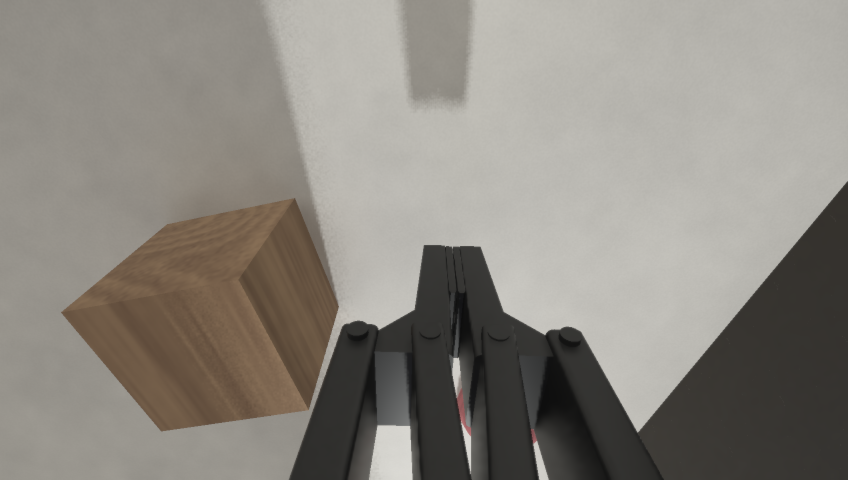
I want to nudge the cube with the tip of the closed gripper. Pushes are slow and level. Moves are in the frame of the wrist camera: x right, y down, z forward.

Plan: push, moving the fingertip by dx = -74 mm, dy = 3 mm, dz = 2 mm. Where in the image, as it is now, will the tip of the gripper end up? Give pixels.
(216, 285)

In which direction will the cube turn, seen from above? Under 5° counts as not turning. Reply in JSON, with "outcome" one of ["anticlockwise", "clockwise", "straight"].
{"outcome": "anticlockwise"}

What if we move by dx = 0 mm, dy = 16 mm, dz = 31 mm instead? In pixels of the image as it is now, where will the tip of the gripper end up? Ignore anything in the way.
(444, 311)

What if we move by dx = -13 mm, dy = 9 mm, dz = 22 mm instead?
(411, 296)

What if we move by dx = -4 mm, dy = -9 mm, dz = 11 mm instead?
(435, 247)
